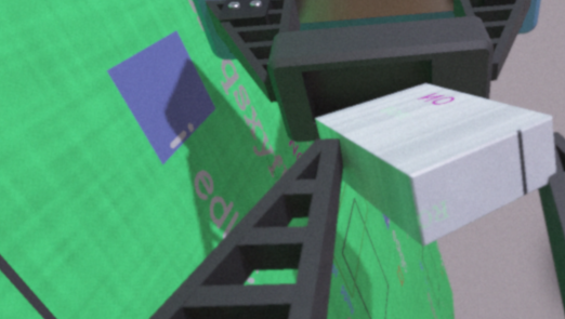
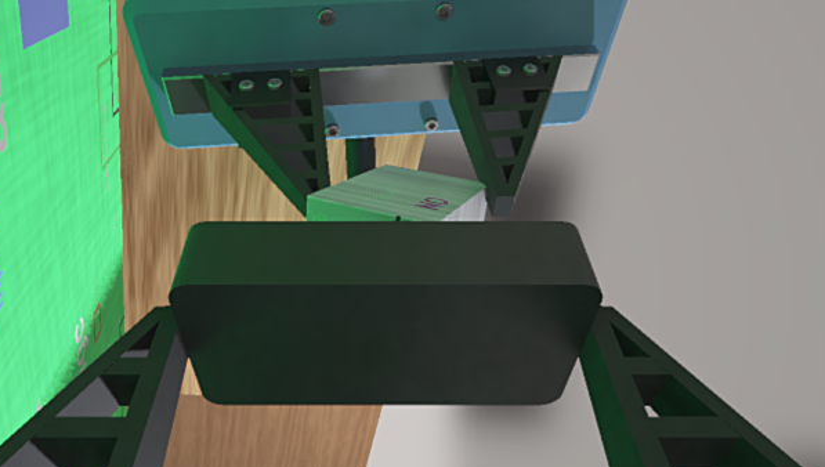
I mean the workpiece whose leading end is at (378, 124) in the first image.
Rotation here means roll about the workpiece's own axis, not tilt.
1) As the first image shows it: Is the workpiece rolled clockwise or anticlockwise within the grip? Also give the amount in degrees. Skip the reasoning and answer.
9° anticlockwise
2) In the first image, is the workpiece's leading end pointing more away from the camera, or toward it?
Away
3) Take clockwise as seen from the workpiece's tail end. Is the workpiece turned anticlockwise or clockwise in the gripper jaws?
Anticlockwise
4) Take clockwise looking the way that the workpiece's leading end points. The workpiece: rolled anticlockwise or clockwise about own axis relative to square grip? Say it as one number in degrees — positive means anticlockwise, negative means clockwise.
+9
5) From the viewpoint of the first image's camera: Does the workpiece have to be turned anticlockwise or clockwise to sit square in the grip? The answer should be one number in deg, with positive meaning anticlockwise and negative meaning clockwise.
-9
